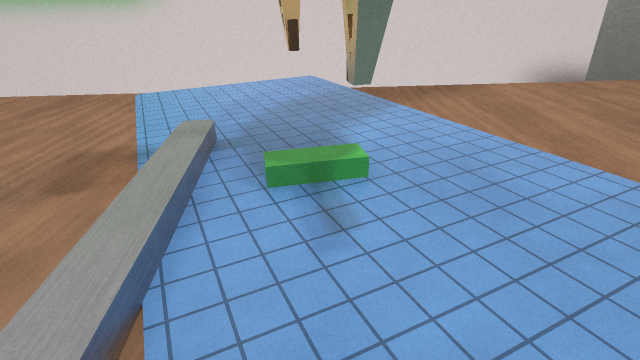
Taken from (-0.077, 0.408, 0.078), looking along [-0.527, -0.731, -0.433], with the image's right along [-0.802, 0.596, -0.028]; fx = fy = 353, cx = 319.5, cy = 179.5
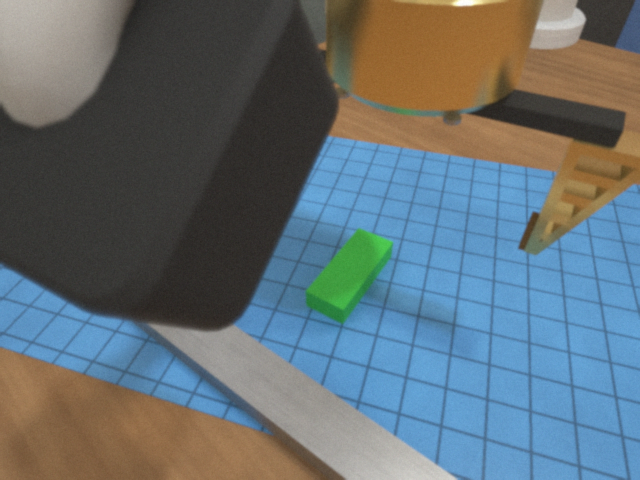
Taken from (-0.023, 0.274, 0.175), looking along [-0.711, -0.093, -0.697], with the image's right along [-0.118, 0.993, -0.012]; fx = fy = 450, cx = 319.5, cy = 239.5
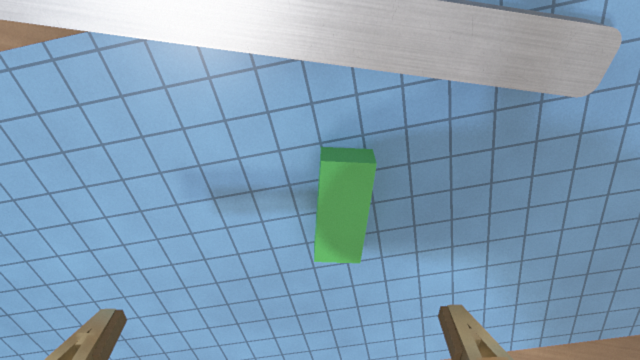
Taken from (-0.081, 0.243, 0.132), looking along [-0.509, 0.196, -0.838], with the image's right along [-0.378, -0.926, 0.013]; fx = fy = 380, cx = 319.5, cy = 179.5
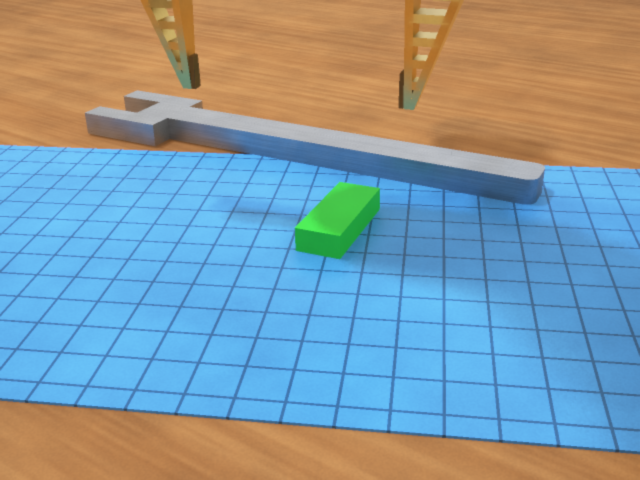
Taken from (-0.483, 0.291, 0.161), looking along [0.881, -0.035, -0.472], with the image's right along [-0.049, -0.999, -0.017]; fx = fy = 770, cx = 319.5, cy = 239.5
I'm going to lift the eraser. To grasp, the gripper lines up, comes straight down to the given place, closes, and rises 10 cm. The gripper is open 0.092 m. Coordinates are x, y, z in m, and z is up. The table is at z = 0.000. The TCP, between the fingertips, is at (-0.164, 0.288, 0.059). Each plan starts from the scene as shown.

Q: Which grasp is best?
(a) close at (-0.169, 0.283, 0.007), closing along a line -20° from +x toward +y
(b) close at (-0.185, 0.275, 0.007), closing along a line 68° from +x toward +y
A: (b)

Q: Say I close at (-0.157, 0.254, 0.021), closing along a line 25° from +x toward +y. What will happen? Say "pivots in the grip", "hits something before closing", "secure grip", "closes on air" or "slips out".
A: closes on air

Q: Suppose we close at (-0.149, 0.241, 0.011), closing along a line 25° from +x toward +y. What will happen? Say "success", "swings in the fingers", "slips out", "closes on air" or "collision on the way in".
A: collision on the way in

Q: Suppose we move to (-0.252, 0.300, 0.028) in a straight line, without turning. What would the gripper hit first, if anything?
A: Nothing

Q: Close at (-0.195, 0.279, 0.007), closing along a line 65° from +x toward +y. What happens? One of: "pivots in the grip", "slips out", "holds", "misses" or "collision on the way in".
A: holds

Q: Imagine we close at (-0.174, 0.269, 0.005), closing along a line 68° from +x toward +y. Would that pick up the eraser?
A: Yes.

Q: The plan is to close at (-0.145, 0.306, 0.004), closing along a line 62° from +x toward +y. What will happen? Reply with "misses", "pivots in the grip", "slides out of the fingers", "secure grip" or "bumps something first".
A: bumps something first

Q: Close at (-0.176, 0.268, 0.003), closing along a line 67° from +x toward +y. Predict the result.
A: It's held firmly, and lifts cleanly.

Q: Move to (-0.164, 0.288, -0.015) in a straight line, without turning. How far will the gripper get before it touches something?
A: About 0.060 m

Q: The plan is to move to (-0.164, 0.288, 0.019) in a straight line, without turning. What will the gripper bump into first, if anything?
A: Nothing

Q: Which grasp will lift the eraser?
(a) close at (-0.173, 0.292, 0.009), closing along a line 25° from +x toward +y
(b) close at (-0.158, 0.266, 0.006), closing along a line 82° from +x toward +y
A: (b)
